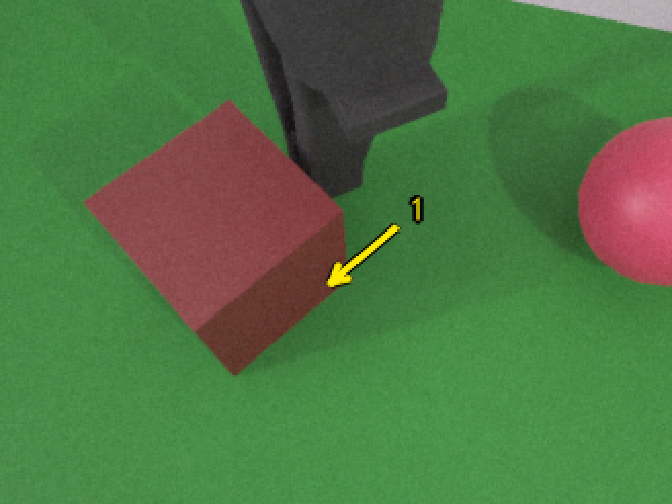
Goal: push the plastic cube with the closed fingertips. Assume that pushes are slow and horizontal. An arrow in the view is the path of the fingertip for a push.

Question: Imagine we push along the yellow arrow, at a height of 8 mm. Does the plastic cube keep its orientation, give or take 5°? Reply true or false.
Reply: false
